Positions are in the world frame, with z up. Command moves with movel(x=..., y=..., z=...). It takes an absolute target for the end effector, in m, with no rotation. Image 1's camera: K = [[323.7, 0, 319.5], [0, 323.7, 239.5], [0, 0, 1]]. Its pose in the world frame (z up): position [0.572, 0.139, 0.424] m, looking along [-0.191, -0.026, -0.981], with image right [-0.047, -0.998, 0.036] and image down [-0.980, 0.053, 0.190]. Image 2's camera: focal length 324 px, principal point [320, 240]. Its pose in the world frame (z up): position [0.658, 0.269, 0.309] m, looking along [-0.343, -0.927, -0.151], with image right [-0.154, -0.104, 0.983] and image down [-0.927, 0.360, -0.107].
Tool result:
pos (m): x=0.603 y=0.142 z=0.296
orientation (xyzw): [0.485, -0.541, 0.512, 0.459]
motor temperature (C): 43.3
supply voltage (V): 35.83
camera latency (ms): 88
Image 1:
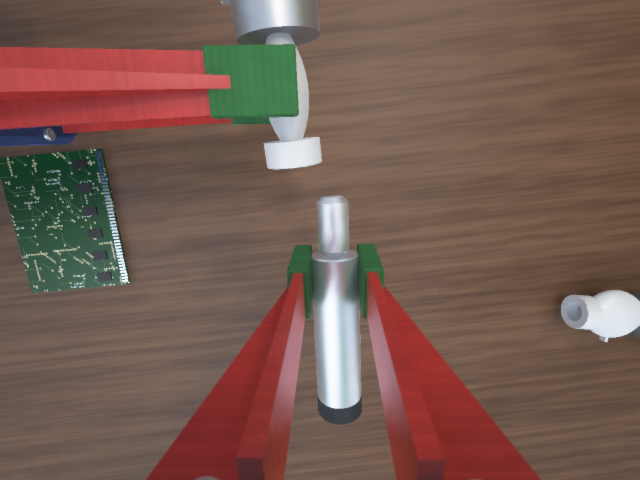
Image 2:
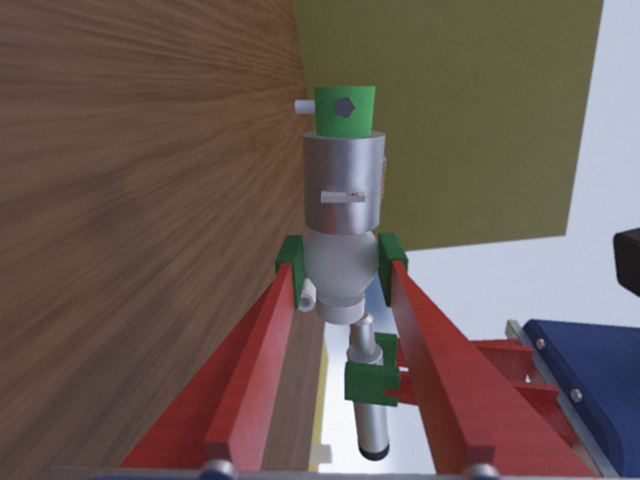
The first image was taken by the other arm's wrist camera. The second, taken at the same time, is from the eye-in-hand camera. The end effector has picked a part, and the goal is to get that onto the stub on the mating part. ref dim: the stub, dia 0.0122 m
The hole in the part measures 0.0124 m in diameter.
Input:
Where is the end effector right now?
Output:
x=0.603 y=0.142 z=0.296

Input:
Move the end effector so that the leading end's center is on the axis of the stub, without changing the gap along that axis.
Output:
movel(x=0.603, y=0.128, z=0.304)
